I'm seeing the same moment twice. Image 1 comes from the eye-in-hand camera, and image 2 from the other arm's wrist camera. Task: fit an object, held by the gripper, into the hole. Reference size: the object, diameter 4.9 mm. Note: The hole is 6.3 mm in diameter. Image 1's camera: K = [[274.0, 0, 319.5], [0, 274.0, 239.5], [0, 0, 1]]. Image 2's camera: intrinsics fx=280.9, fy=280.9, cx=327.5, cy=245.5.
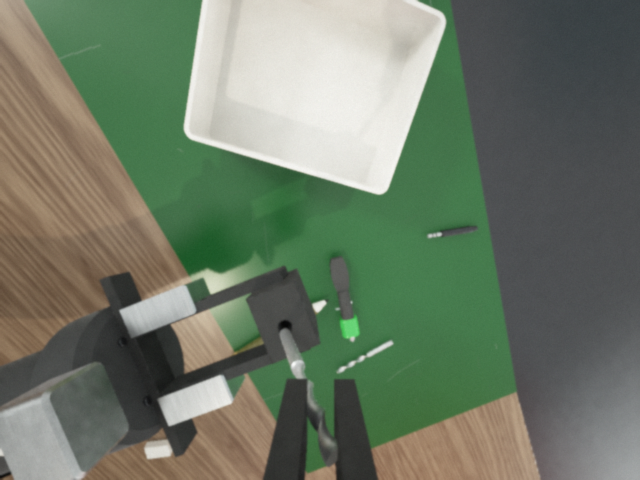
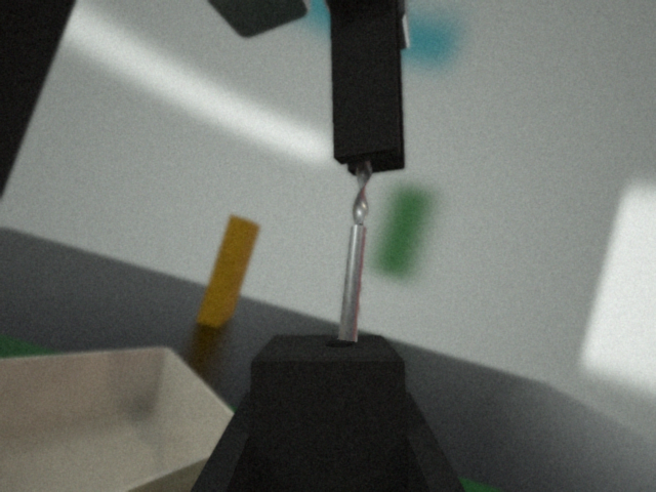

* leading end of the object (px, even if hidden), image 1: (284, 333)
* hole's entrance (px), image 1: (285, 327)
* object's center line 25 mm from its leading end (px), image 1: (295, 359)
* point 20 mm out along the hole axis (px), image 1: (281, 344)
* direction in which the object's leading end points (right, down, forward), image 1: [-0.28, -0.06, 0.96]
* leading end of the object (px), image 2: (347, 342)
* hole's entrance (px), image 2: (337, 343)
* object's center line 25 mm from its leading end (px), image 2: (356, 247)
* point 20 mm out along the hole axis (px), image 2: (337, 265)
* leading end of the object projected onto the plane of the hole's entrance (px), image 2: (347, 344)
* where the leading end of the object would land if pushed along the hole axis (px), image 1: (284, 333)
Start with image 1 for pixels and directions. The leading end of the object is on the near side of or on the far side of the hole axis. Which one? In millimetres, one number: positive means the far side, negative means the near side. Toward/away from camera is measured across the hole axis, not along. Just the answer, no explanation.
+2.6
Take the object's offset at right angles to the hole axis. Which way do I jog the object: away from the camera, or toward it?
toward
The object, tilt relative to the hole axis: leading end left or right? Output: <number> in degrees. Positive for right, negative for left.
-13
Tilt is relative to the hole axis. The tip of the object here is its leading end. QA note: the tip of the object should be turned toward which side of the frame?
Right
